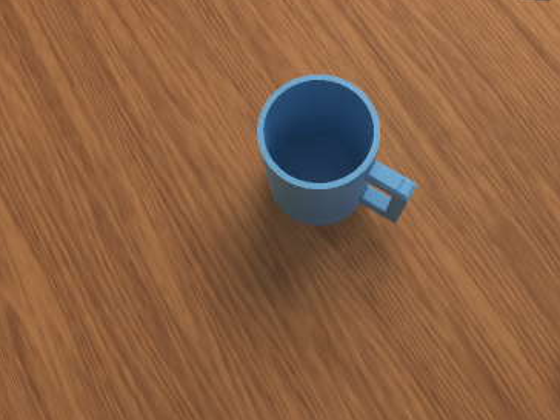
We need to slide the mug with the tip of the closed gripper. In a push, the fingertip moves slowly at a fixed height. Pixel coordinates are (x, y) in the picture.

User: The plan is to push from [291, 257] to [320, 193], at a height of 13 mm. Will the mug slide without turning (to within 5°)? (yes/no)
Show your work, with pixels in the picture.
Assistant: In the picture, it goes mostly up.
The center of mass is at [327, 163]. Projected to the push's height, it's at [326, 176].
The push's line passes through the center of mass.
Pushing up, through the center of mass, slides it with almost no turn.
Answer: yes
